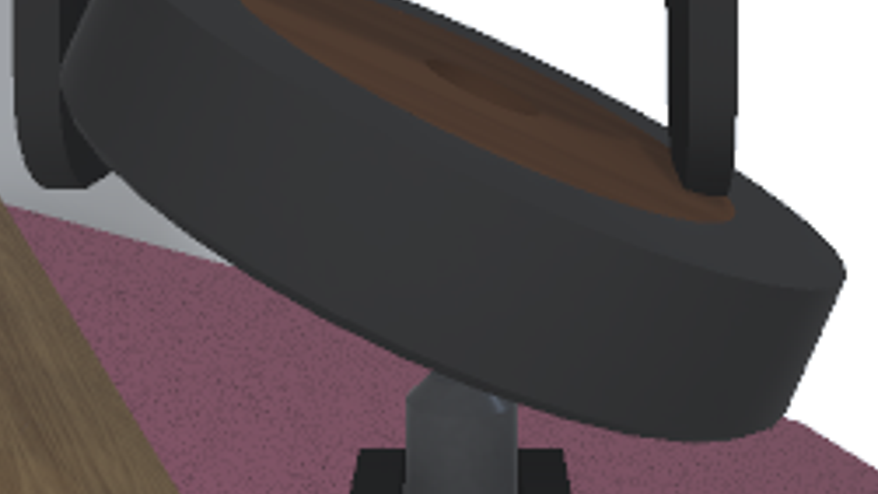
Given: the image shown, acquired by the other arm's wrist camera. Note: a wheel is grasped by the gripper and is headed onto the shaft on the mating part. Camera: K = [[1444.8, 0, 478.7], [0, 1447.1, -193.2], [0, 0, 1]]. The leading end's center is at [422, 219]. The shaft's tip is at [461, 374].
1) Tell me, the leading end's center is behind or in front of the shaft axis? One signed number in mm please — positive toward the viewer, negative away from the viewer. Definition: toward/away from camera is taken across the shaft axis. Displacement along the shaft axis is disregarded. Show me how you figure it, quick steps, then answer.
Leading end at [422, 219], shaft at [461, 374]
Gap along the axis ≈ 11.2 mm
Pushed straight on, it lands at [421, 386]
Its miss has a component of 11.4 px toward the viewer
Scale that way ≈ 4.69 px/mm
Offset = 11.4 / 4.69 = 2.4 mm
Answer: 2.4

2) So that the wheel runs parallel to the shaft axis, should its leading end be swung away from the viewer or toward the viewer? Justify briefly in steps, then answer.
If it were straight, the wheel would be seen about 78° from end-on
It's seen about 75° from end-on
Its tail end leans 78 - 75 = 3° toward the viewer, so its leading end points away from the viewer
Answer: toward

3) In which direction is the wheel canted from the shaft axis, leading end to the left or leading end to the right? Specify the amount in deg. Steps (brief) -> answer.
Leading end at [422, 219]
10 mm back along its center line: [482, 87]
If it were straight, that would be at [423, 73]
The difference has a component of 58.9 px to the right
At about 14.42 px/mm, that's 58.9 / 14.42 = 4.1 mm
Its tail end leans asin(4.1 / 10) = 24° that way, so its leading end points to the left
Answer: 24 degrees left
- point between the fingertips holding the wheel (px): [385, 185]
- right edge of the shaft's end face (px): [493, 374]
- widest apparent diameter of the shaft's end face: 65 px
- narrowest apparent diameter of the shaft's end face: 21 px
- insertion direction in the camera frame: [0.00, 1.00, -0.07]
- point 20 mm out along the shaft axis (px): [462, 86]
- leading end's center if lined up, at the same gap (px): [462, 212]
